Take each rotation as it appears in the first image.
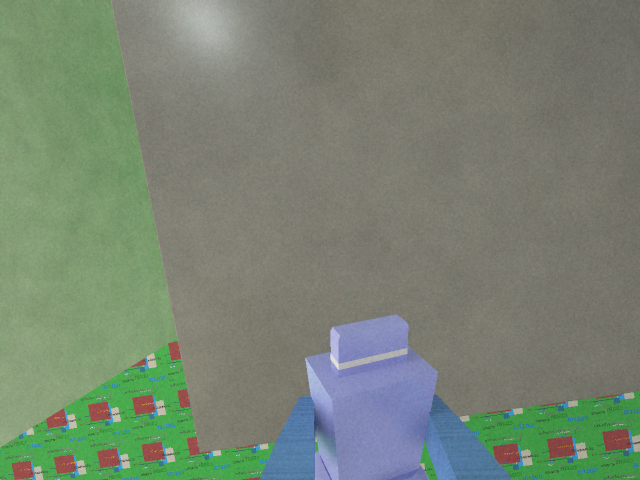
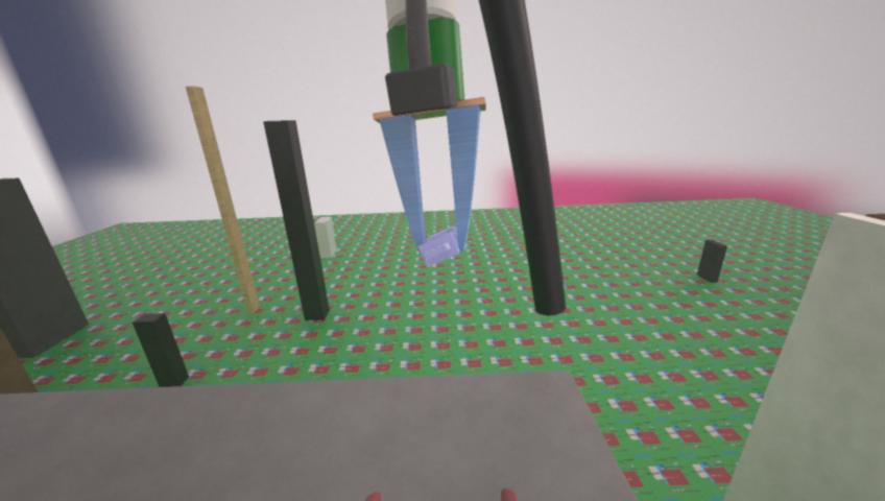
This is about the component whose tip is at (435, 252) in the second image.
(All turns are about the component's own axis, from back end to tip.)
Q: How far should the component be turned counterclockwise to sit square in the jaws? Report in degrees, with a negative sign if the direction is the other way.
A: -20
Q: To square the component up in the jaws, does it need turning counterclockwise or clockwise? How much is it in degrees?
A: clockwise, 20°
